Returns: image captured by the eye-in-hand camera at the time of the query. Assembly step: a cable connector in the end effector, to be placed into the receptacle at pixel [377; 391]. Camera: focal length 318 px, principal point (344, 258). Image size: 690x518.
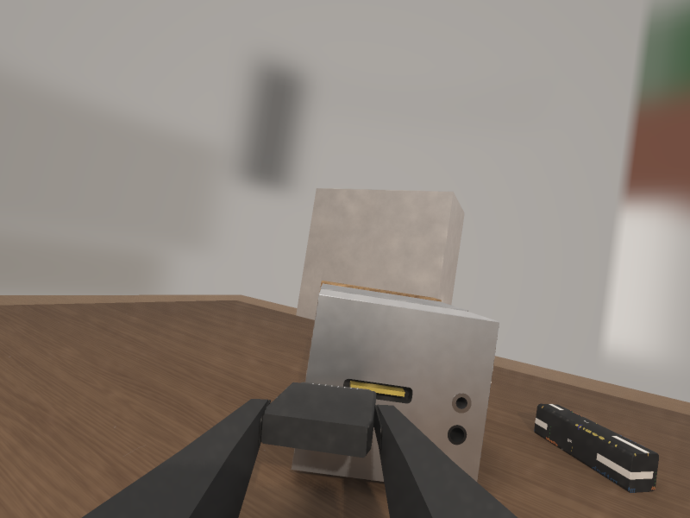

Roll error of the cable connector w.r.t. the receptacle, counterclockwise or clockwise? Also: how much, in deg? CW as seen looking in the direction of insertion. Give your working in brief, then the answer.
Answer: Across its leading end, its midline runs from (298, 389) to (372, 398)
Matched to the receptacle, that would run from (299, 386) to (372, 401)
So it's rolled about 5° counterclockwise
Final answer: Counterclockwise, 5°

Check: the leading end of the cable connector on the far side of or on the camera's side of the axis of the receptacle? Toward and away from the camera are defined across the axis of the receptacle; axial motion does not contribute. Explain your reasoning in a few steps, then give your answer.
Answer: Leading end at (334, 393), receptacle at (377, 391)
Gap along the axis ≈ 11.2 mm
Pushed straight in, it lands at (334, 384)
Its miss has a component of 15.9 px towards the camera
Scale that way ≈ 2.04 px/mm
Offset = 15.9 / 2.04 = 7.8 mm
Final answer: Camera's side

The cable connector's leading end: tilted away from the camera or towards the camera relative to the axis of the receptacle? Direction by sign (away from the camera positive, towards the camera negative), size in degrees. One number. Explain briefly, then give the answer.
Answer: Leading end at (334, 393)
30 mm back along its center line: (321, 420)
If it were straight, that would be at (335, 426)
The difference has a component of 9.1 px towards the camera
At about 2.77 px/mm, that's 9.1 / 2.77 = 3.3 mm
Its tail end leans asin(3.3 / 30) = 6° that way, so its leading end points away from the camera
Final answer: +6

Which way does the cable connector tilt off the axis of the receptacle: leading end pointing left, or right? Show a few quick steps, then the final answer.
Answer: Leading end at (334, 393)
30 mm back along its center line: (321, 420)
If it were straight, that would be at (335, 426)
The difference has a component of 13.4 px left
At about 2.77 px/mm, that's 13.4 / 2.77 = 4.8 mm
Its tail end leans asin(4.8 / 30) = 9° that way, so its leading end points right
Final answer: Right

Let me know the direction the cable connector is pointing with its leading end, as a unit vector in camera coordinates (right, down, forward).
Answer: [0.14, 0.10, 0.99]

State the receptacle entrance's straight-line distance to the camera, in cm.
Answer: 17.1 cm

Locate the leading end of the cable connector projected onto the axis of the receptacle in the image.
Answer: (381, 400)
